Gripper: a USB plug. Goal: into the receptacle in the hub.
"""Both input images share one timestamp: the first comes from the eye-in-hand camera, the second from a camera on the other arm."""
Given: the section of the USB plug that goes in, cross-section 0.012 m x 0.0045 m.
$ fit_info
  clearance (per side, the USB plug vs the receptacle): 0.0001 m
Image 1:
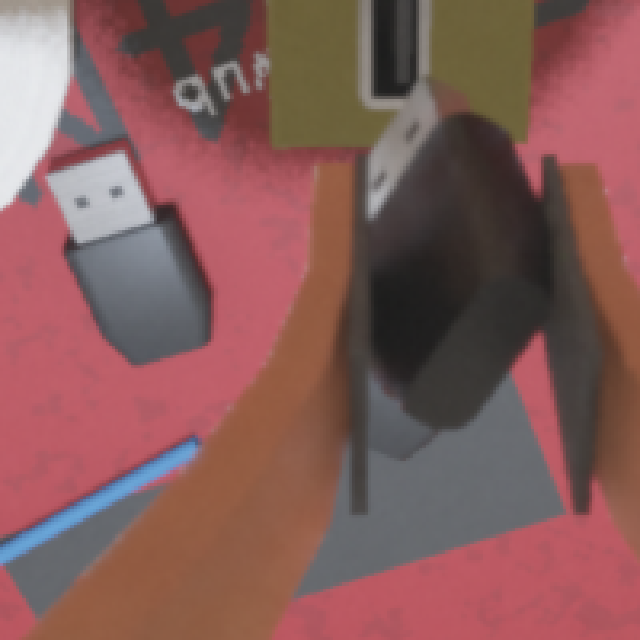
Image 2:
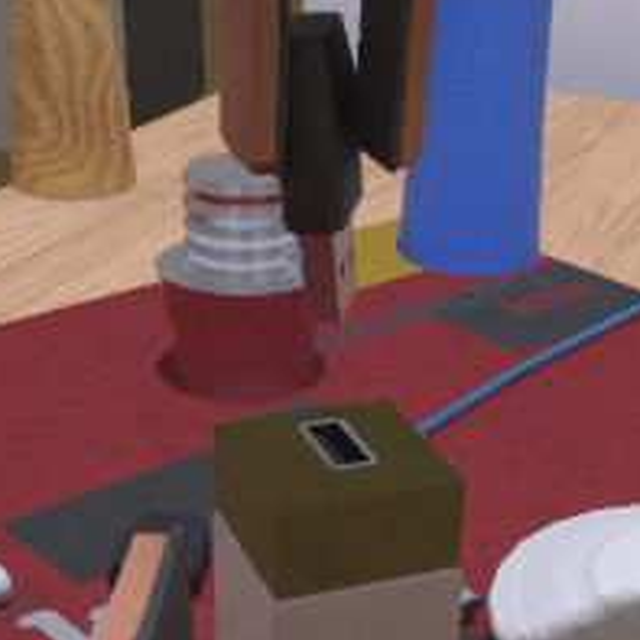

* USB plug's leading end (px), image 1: [409, 137]
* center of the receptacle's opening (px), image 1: [394, 41]
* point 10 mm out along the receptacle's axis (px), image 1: [399, 81]
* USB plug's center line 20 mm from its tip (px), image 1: [445, 253]
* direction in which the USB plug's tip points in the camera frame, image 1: [-0.12, -0.49, 0.86]
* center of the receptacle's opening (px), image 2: [337, 443]
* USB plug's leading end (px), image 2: [332, 305]
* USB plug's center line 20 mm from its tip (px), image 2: [319, 147]
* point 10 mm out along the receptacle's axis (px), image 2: [338, 374]
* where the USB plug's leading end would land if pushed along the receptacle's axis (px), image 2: [330, 438]
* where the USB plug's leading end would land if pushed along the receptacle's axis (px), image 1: [398, 56]
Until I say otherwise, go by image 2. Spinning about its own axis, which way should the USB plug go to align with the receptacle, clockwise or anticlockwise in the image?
It should go anticlockwise.
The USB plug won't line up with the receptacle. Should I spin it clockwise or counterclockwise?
Spin it 31.5° counterclockwise.
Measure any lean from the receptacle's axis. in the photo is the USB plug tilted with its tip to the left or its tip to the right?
right
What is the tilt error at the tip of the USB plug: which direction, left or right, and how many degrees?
Right, 5.2°
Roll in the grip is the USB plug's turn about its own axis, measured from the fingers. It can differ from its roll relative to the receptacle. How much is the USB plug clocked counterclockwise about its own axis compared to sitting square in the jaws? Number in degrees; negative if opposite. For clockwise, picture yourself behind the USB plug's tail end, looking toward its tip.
-31.6
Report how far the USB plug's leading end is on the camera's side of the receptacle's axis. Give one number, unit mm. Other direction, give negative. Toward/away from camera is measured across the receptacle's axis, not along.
-1.4
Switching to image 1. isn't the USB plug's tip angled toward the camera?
yes
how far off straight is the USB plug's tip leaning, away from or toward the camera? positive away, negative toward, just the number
-2.2°
